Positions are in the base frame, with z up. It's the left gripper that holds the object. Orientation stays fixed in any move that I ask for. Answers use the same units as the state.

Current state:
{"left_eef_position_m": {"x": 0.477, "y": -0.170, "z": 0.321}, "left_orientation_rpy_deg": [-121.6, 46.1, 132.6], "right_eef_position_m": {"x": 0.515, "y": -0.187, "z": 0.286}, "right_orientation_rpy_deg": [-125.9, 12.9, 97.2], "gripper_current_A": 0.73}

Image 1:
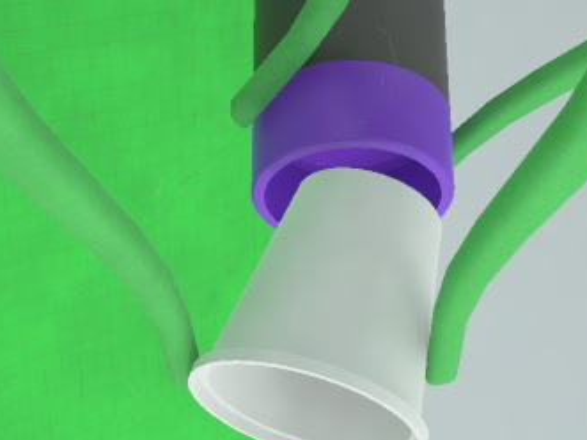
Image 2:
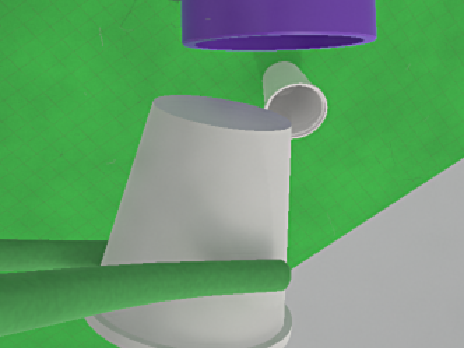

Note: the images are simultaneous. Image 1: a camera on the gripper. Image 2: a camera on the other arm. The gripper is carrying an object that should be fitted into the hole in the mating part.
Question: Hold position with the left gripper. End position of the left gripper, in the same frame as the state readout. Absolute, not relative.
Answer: {"x": 0.477, "y": -0.170, "z": 0.321}
